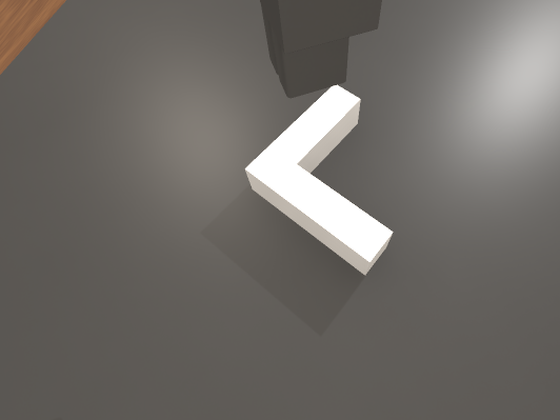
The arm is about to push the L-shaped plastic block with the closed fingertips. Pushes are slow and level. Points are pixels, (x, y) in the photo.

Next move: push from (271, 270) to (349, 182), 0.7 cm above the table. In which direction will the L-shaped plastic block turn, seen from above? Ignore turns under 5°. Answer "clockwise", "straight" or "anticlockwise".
anticlockwise
